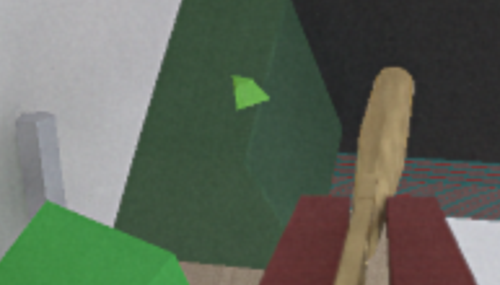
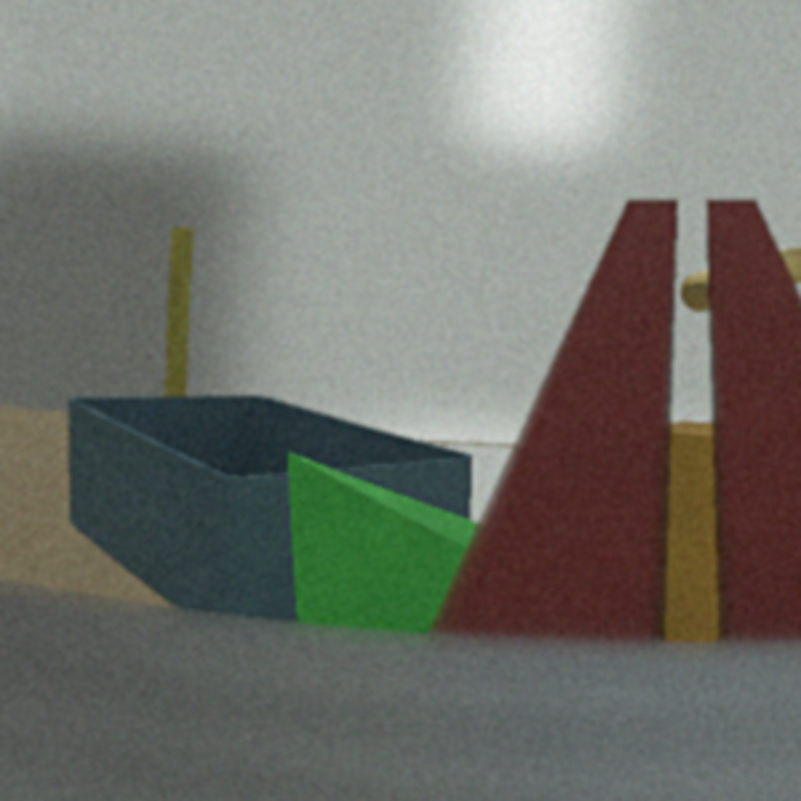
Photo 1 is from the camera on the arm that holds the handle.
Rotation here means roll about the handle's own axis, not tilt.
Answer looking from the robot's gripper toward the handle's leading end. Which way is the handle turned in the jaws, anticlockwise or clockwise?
Clockwise
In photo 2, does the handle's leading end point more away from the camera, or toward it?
Toward
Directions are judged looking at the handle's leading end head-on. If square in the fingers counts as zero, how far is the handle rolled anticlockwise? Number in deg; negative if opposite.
6
